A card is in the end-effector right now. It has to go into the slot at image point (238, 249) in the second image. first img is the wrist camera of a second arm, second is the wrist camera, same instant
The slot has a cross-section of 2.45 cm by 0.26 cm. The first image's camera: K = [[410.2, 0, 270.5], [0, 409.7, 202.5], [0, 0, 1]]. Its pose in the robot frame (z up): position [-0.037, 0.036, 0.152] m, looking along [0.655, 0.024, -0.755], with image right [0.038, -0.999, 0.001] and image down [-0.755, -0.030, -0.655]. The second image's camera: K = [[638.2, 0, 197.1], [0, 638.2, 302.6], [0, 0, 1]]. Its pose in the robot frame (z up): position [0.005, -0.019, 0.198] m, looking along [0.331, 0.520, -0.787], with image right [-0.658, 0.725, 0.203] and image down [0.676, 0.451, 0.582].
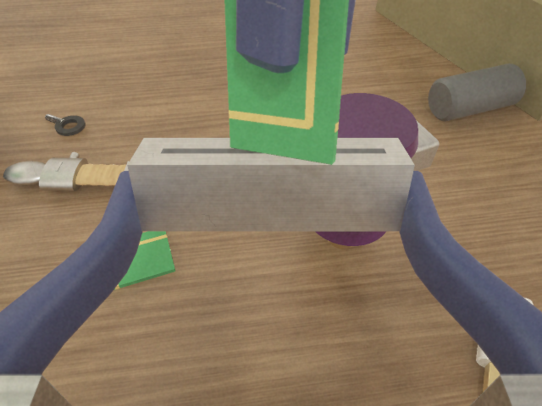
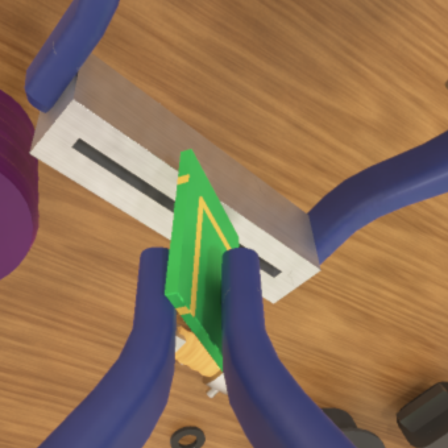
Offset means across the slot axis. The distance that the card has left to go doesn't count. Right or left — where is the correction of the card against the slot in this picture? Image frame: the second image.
Right
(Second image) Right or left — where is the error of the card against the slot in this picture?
Left
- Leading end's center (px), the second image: (211, 196)
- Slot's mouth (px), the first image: (213, 150)
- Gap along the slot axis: 3.4 mm
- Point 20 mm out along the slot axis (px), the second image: (246, 321)
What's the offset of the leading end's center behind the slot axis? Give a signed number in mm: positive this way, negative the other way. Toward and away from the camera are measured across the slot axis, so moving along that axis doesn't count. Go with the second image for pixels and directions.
-17.5
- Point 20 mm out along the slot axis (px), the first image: (205, 65)
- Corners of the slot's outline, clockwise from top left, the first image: (163, 148), (264, 148), (264, 153), (160, 153)
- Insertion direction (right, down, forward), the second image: [-0.03, -0.75, 0.67]
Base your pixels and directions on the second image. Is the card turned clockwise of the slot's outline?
Yes.
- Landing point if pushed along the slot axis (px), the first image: (280, 168)
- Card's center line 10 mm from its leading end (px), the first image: (281, 108)
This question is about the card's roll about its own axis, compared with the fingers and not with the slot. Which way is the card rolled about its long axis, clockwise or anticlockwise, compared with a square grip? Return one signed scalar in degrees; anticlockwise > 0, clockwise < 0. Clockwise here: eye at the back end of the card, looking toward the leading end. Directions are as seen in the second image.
+23
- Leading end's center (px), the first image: (280, 154)
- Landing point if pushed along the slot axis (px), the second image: (211, 185)
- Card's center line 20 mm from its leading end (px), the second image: (206, 279)
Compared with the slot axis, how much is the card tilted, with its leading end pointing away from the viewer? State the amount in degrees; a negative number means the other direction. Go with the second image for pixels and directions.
-5
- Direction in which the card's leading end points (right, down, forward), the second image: [0.06, -0.80, 0.60]
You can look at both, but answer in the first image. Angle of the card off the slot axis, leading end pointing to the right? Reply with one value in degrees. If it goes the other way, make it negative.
-1
